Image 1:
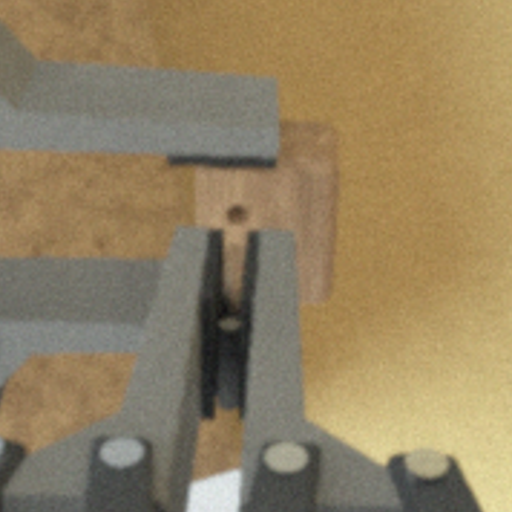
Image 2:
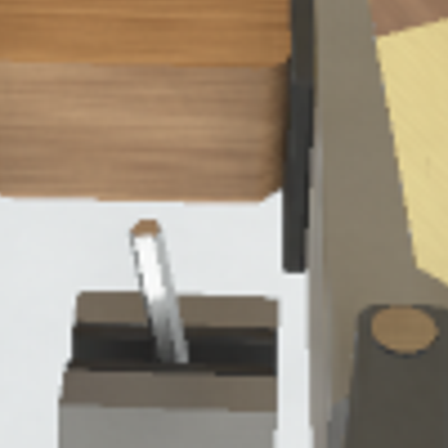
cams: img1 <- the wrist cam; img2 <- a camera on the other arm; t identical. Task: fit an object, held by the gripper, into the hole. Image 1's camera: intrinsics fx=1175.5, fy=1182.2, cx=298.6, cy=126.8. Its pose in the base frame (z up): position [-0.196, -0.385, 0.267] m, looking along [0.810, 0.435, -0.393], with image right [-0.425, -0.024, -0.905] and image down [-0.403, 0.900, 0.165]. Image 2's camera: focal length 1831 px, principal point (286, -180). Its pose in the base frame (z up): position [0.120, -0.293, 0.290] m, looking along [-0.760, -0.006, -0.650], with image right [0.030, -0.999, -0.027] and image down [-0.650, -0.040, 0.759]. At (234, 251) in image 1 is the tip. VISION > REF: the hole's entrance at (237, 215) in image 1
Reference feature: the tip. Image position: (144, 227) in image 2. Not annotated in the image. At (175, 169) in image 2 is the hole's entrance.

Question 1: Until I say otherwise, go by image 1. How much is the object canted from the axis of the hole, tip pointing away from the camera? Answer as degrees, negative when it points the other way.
+10

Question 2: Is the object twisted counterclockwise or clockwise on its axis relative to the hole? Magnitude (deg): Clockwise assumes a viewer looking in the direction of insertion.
Hard to tell from this view: probably between 27° clockwise and 7° counterclockwise. A closer look or another angle would help.

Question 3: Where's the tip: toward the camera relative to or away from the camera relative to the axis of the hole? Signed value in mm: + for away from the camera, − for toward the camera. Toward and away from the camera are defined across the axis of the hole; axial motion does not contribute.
+3

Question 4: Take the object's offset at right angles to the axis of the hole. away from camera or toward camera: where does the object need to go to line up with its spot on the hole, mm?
toward camera, 3 mm

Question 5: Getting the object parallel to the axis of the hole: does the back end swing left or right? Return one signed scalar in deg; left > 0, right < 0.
+1
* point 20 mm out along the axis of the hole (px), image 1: (229, 280)
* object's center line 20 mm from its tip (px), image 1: (231, 302)
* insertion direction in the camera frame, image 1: [0.02, -0.43, 0.90]
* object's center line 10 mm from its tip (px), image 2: (161, 307)
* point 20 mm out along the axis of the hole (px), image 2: (172, 336)
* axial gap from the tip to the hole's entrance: 7 mm
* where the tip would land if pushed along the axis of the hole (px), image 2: (145, 168)
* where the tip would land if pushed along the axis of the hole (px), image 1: (237, 229)
